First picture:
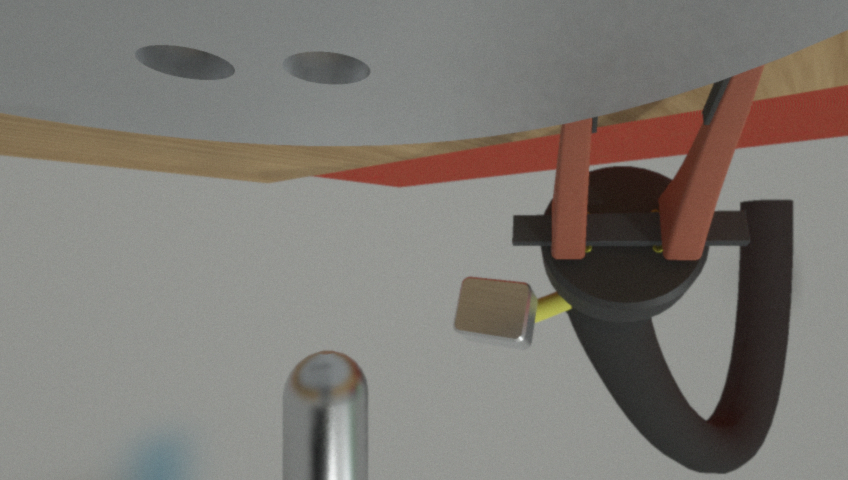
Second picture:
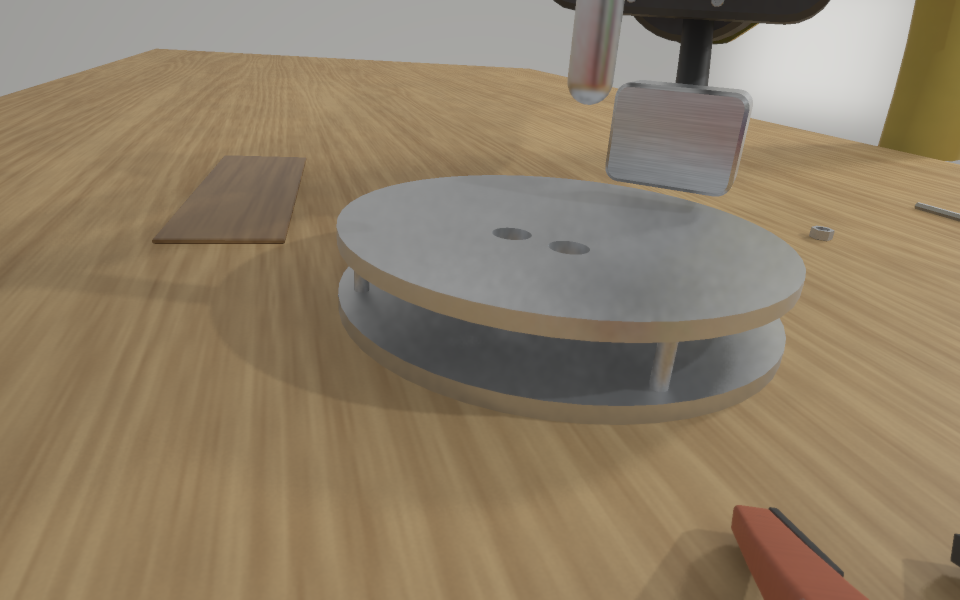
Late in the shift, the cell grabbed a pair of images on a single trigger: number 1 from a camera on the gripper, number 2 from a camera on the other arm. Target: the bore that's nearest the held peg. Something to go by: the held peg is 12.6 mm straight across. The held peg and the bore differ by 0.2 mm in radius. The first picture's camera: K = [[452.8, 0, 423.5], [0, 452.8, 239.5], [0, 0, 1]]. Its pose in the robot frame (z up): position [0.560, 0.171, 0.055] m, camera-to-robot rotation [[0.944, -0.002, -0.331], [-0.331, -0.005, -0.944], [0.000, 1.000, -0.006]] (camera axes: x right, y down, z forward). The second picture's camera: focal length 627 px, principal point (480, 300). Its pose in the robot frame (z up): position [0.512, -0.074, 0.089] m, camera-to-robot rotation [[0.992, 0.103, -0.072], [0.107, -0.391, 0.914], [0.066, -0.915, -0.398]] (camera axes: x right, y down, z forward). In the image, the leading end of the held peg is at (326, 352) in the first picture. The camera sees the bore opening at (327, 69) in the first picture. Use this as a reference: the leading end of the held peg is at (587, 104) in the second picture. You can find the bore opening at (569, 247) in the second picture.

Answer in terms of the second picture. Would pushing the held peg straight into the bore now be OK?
Yes. It's lined up and straight, so push it straight in.
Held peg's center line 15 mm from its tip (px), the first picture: (326, 452)
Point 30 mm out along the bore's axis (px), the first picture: (327, 269)
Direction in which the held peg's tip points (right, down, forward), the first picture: [0.00, -1.00, 0.00]
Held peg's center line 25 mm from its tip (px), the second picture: (599, 6)
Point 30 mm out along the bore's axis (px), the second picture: (581, 148)
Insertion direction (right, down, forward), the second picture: [-0.07, 0.91, 0.40]
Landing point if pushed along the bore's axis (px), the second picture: (568, 247)
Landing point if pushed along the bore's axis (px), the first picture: (326, 69)
